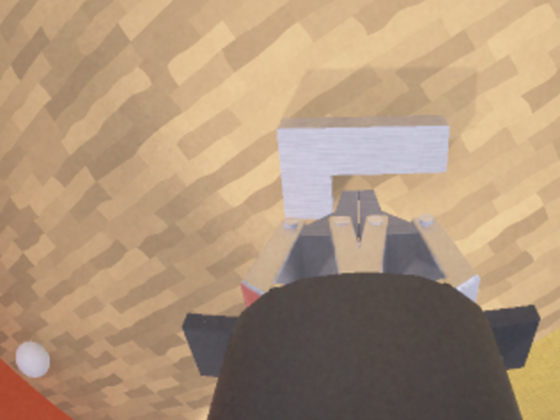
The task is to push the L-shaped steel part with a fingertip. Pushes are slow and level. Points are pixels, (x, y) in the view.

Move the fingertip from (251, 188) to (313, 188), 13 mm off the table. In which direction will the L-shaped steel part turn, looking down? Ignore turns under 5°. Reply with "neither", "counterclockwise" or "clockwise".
counterclockwise
